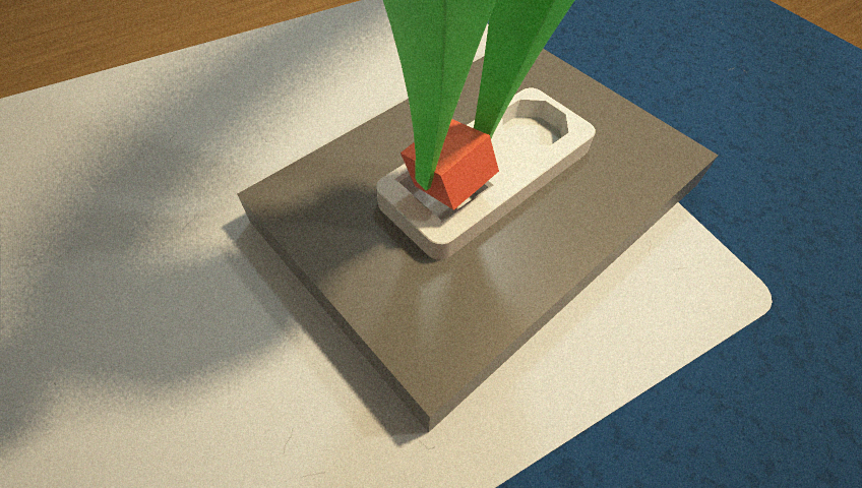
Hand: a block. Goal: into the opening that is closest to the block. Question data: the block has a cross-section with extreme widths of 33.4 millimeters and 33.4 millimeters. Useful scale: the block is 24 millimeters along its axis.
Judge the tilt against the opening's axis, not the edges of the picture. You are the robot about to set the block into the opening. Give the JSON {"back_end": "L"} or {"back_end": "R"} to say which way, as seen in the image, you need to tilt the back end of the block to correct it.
{"back_end": "R"}
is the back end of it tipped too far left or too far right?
left
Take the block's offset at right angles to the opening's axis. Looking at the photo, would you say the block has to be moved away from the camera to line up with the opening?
Yes
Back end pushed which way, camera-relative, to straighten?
Toward the camera.
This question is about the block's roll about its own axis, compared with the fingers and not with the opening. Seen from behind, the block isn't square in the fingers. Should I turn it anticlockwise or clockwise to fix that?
anticlockwise
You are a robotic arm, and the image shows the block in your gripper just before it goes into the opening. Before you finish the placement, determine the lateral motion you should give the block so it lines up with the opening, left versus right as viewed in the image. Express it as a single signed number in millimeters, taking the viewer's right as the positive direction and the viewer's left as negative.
-7 mm
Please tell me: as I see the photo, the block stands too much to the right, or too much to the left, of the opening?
Too much to the right
